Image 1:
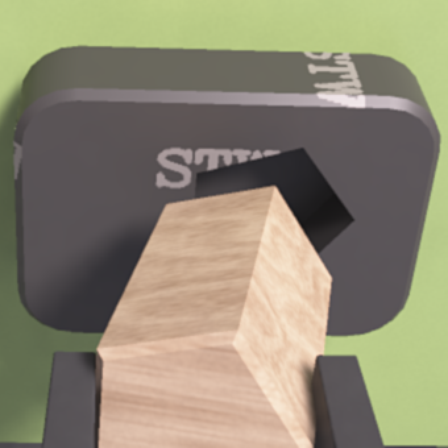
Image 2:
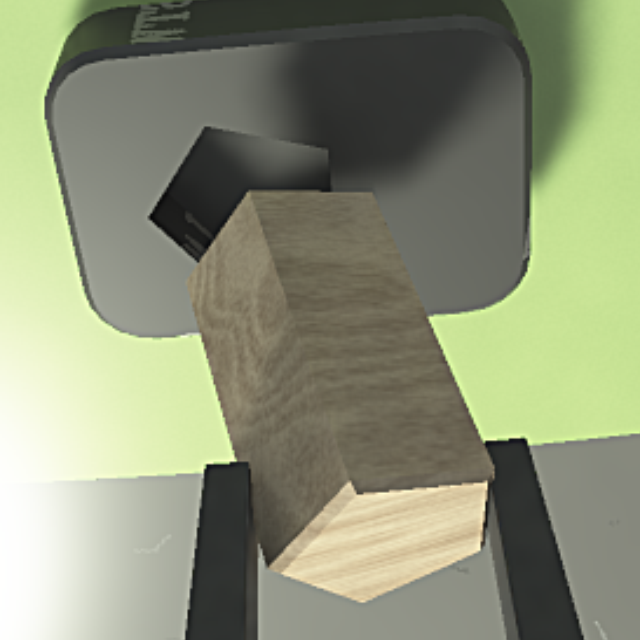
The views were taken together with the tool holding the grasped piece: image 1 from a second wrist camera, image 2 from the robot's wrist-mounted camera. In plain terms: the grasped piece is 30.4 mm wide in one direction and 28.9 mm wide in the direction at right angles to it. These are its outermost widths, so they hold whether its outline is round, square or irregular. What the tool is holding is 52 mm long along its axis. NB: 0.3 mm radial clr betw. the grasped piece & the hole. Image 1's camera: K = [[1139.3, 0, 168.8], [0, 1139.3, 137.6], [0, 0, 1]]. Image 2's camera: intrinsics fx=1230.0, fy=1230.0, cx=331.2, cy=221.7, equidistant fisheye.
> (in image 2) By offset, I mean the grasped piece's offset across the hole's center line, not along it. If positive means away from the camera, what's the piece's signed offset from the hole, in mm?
-0.7 mm
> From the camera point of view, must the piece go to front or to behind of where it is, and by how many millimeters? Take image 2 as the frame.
To behind, 0.7 mm
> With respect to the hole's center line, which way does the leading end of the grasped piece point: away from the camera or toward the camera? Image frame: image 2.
toward
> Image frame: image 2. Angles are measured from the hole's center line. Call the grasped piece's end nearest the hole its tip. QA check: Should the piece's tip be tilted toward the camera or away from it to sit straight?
The tip should be tilted 11.5° away from the camera.
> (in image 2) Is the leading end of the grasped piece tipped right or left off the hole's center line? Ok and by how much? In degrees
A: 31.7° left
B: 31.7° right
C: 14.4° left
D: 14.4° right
C
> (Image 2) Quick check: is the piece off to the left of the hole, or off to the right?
It's off to the right.
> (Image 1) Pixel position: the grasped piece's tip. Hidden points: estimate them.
(238, 261)
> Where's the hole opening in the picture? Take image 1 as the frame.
(265, 218)
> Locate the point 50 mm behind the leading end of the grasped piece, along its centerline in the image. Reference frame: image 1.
(191, 424)
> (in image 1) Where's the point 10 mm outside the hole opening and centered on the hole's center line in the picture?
(272, 252)
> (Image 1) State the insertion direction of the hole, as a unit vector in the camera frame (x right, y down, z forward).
[-0.04, -0.54, 0.84]
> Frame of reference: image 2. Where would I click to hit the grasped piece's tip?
(288, 251)
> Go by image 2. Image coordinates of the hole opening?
(249, 209)
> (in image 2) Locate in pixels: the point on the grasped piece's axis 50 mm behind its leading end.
(389, 530)
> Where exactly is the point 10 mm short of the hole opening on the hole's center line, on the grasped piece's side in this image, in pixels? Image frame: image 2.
(248, 244)
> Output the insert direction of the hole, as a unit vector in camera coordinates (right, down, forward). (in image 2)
[-0.04, -0.54, 0.84]
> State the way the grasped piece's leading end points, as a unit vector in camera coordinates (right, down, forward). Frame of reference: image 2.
[-0.27, -0.68, 0.68]
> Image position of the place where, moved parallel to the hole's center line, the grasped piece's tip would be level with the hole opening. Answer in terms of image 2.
(287, 206)
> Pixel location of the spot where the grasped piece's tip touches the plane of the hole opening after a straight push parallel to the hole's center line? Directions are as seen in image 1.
(232, 217)
